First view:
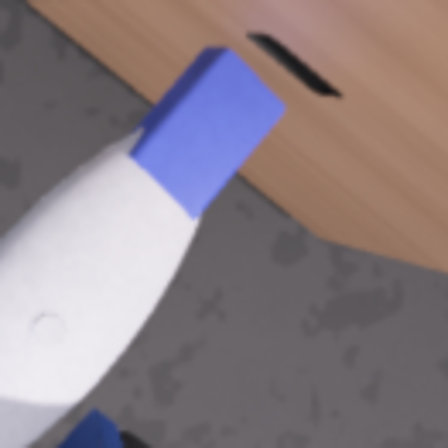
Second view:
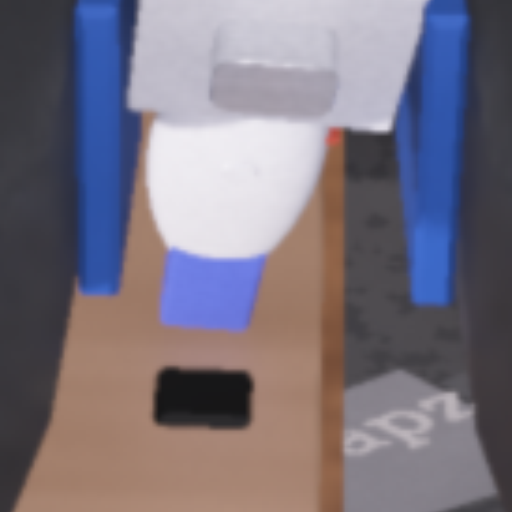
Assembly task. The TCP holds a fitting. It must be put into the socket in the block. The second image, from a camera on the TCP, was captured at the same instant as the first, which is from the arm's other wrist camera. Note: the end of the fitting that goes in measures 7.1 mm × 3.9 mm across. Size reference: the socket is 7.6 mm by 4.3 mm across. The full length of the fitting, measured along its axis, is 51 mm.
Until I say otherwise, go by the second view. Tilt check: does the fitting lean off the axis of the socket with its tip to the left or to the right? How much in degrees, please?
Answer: Left, 6°

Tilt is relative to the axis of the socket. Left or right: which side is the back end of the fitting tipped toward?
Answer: Right

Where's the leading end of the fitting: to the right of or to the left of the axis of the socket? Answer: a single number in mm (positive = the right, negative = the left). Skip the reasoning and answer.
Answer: 0

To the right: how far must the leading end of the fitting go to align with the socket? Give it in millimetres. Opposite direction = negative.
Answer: 0

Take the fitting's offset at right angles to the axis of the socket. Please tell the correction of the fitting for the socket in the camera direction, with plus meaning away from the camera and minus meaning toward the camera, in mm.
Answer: -7 mm

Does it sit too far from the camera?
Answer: Yes.

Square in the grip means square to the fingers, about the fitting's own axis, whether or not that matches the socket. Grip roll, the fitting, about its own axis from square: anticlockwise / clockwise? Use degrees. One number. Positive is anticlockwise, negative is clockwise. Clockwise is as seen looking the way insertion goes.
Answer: 0
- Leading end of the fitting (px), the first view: [246, 76]
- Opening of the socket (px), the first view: [294, 65]
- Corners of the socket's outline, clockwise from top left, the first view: [241, 33], [270, 33], [348, 98], [316, 95]
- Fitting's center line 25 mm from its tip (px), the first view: [34, 328]
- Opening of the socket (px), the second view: [203, 397]
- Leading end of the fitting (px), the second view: [205, 304]
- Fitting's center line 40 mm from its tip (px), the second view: [266, 8]
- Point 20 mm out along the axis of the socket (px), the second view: [199, 269]
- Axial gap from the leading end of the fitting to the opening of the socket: 1 mm
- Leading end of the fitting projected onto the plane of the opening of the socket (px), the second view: [205, 310]
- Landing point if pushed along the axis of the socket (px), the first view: [254, 65]
